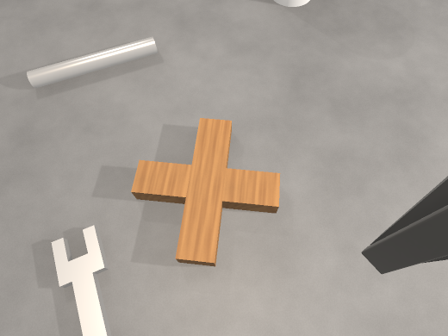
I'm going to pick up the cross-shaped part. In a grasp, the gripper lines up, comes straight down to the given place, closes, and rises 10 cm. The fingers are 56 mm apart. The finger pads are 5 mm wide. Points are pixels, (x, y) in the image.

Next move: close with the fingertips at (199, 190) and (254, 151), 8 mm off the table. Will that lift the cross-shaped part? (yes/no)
no
